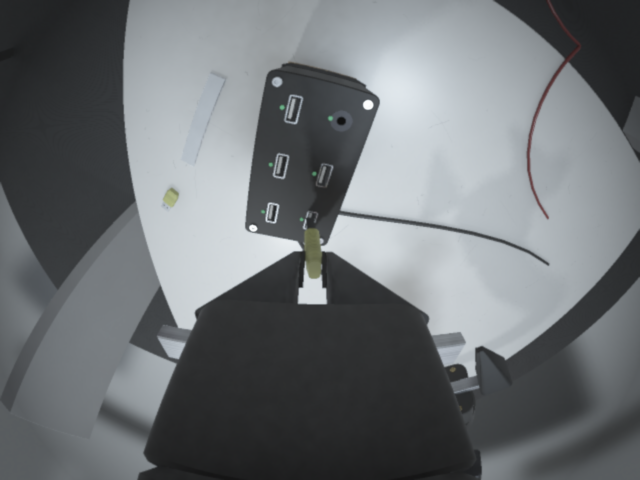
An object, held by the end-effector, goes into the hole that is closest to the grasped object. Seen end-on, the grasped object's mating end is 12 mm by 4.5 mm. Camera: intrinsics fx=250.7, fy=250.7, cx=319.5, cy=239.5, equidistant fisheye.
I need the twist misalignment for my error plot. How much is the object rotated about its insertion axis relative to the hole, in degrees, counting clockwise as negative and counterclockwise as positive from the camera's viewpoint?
12.7°

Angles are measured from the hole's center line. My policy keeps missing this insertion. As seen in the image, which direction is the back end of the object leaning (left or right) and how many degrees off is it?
Right, 5.6 degrees
